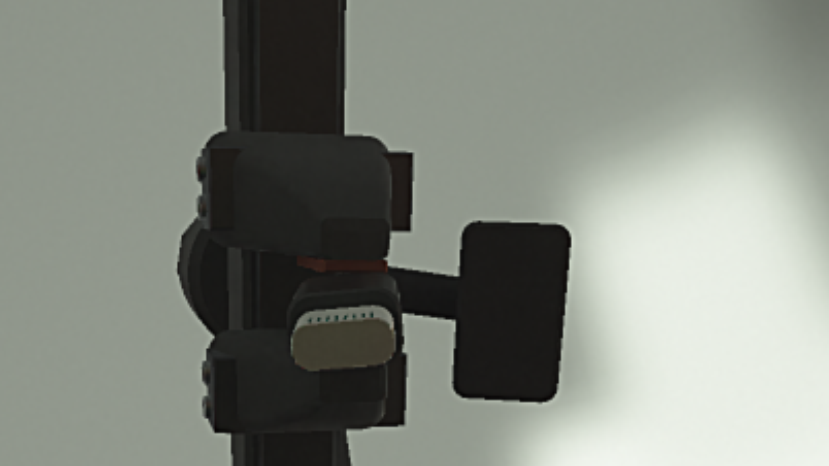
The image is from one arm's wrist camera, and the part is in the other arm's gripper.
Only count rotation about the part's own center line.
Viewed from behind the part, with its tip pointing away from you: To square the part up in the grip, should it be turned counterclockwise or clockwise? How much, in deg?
counterclockwise, 6°
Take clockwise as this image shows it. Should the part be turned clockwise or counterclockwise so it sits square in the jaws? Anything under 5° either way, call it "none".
clockwise
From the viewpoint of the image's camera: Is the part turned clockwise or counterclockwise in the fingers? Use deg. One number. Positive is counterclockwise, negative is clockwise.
6
